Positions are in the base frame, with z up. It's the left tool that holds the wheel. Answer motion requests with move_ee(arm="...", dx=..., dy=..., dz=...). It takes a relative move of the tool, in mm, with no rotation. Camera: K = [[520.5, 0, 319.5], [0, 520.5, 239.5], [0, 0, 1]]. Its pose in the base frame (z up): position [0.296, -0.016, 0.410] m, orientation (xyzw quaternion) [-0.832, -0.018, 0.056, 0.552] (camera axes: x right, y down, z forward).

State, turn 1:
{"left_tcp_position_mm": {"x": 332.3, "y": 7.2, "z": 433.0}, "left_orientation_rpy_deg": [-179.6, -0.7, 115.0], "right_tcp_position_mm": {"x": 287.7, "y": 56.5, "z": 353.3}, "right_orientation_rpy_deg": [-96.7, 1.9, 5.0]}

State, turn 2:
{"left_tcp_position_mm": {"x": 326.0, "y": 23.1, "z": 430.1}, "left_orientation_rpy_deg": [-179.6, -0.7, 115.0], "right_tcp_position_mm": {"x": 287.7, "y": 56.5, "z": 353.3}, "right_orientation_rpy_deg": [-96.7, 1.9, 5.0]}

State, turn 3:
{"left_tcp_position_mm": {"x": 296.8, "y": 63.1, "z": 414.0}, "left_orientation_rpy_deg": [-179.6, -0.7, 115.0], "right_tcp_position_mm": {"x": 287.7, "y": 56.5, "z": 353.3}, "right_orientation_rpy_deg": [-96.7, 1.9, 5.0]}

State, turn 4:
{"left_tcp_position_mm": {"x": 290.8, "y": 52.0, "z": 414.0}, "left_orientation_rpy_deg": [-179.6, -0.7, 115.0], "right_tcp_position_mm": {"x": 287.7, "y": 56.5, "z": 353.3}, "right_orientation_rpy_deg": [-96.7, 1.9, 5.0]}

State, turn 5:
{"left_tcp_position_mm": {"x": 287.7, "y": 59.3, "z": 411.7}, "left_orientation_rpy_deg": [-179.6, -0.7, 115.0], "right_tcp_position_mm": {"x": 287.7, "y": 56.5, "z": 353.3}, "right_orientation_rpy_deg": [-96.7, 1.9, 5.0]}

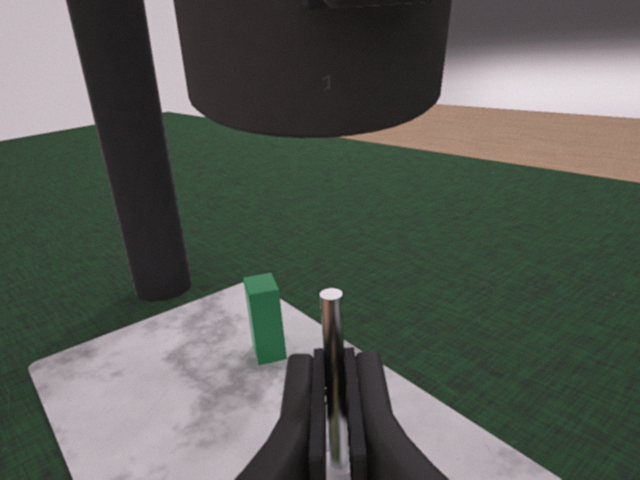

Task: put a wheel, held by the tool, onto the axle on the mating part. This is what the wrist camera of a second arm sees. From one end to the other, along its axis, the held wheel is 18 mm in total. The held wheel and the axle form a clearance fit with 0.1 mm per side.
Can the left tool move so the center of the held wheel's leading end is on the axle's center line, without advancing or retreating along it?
move_ee(arm="left", dx=1.6, dy=-6.6, dz=-0.1)
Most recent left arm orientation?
[-179.6, -0.7, 115.0]
